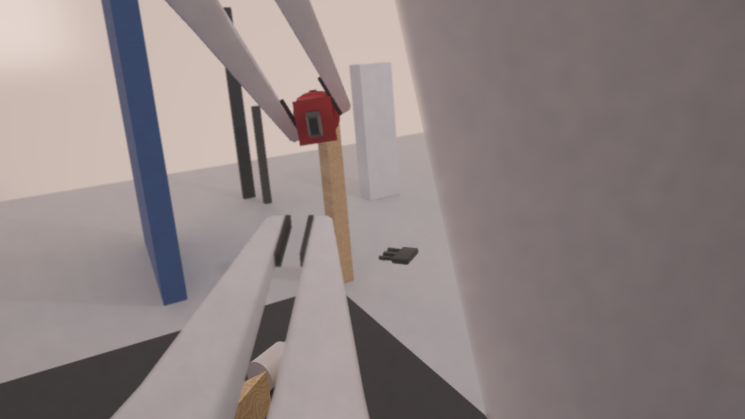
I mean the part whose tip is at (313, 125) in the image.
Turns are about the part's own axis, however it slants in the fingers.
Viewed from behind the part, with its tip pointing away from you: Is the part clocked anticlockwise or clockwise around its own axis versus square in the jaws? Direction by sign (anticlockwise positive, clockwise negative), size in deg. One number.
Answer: +22
